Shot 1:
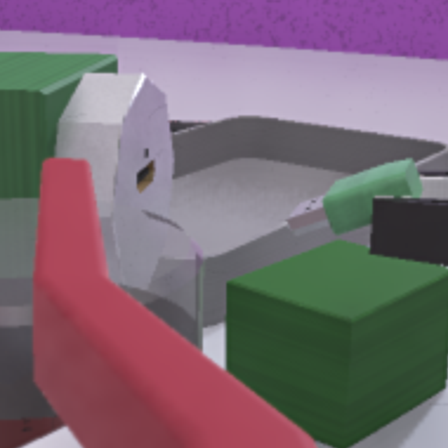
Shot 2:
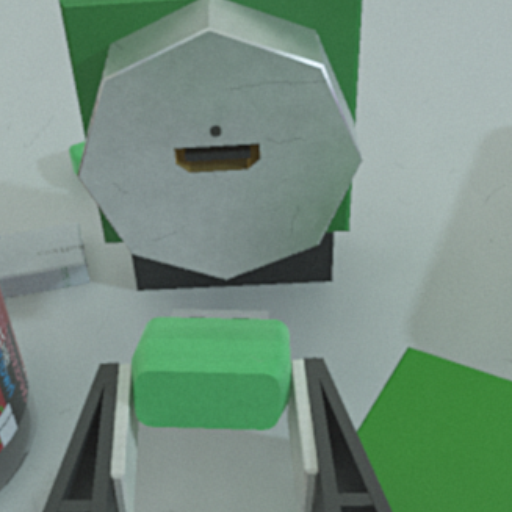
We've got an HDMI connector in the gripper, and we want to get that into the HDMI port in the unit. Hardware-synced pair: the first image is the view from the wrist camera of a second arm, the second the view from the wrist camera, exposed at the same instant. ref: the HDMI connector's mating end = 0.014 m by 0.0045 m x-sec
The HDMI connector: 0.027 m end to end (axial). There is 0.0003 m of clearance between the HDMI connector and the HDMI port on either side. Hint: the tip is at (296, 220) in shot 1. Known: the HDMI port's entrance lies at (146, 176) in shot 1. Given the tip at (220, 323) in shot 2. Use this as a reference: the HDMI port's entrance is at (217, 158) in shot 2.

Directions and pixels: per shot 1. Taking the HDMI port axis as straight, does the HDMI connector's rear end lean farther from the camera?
no
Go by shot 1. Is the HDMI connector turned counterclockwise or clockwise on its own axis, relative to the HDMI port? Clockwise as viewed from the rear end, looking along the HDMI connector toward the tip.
clockwise
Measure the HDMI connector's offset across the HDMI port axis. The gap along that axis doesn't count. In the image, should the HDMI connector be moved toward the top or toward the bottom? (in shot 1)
Top
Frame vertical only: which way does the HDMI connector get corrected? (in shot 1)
Toward the top
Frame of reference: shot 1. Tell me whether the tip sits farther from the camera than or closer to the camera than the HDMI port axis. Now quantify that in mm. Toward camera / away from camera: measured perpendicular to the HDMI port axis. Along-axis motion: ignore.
2.2 mm farther
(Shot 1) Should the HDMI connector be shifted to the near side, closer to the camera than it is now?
Yes
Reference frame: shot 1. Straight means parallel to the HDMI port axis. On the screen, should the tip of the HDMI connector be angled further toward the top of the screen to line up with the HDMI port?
Yes
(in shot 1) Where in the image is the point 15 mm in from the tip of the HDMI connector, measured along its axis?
(361, 199)
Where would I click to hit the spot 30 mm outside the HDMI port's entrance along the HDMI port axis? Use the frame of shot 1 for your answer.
(281, 184)
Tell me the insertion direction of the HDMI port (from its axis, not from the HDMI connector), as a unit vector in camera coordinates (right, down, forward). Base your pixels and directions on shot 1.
[-0.95, -0.05, 0.32]
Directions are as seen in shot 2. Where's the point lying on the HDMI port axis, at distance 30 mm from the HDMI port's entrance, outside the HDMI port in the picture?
(217, 268)
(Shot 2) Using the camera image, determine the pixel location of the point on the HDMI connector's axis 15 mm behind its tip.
(213, 362)
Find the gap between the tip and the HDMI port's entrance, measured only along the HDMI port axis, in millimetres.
33.3
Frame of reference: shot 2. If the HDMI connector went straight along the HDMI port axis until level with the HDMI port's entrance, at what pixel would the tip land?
(220, 197)
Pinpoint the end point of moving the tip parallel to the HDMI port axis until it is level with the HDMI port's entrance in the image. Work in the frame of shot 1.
(146, 211)
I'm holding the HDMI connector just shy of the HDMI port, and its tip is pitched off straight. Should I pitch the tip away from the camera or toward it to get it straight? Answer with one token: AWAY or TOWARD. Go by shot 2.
TOWARD
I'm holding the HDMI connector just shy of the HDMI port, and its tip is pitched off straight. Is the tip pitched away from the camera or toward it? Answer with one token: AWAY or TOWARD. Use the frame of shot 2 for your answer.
AWAY
